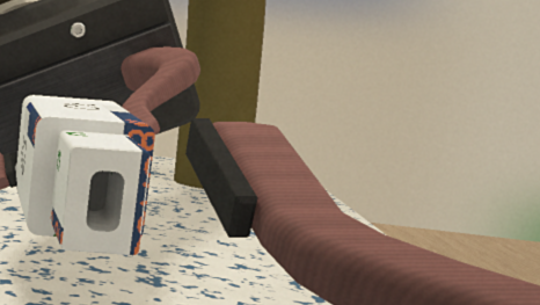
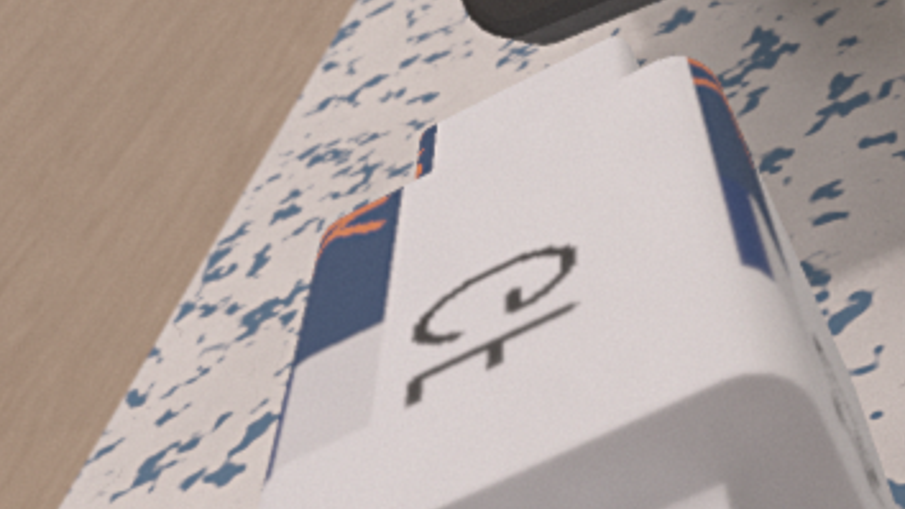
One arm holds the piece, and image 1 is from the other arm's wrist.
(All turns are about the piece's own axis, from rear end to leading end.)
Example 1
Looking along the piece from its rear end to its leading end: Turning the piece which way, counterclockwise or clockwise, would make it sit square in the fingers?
clockwise
